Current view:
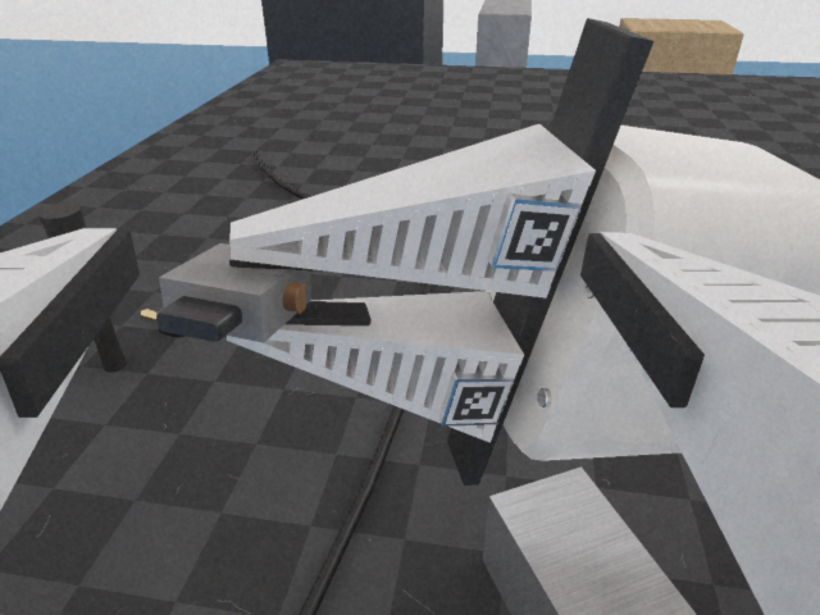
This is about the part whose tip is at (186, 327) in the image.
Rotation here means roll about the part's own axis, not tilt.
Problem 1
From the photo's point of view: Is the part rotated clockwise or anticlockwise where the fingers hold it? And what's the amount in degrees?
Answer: 11° anticlockwise

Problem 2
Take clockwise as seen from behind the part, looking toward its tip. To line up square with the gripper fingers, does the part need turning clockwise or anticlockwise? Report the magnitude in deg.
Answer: 11° anticlockwise

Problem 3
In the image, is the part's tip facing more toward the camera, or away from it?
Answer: toward
